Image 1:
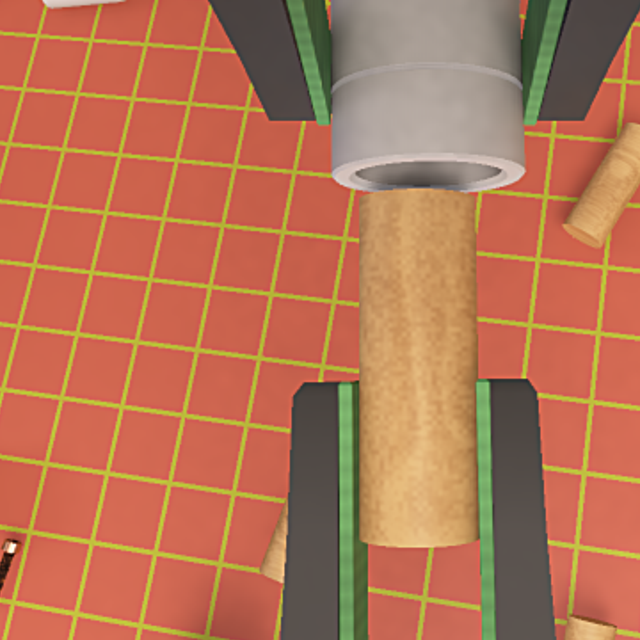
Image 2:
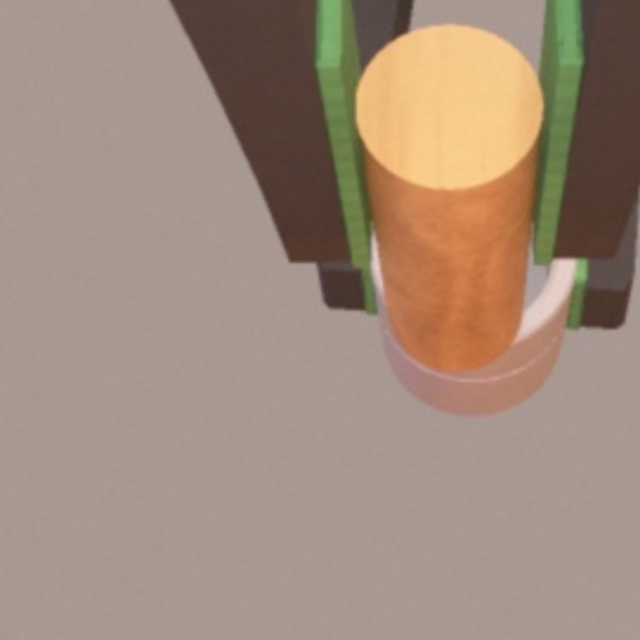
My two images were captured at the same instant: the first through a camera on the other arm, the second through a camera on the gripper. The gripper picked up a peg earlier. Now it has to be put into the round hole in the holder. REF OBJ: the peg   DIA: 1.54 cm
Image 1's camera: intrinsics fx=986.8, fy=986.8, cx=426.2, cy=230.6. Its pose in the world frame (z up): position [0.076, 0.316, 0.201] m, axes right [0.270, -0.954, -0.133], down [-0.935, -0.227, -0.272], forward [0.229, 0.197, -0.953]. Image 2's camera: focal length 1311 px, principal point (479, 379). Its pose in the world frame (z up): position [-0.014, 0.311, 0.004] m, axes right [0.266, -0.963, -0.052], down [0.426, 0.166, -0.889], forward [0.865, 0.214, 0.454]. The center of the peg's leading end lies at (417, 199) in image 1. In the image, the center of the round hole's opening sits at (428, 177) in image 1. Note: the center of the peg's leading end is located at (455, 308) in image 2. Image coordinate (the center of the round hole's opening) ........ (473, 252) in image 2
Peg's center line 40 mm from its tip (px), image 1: (419, 511)
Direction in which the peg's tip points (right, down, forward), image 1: [-0.01, -0.99, 0.15]
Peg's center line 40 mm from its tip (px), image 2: (449, 125)
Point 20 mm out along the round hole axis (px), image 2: (475, 168)
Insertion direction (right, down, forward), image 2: [-0.01, 0.33, 0.94]
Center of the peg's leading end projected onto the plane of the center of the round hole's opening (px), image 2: (455, 312)
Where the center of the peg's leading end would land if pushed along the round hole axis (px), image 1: (417, 189)
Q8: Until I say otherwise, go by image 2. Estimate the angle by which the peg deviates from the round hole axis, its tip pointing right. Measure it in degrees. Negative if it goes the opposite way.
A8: 0
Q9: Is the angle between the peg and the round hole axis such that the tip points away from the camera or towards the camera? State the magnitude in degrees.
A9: 0°
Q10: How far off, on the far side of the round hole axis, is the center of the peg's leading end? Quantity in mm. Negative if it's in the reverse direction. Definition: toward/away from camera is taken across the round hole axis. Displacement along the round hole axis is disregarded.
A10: -7.6
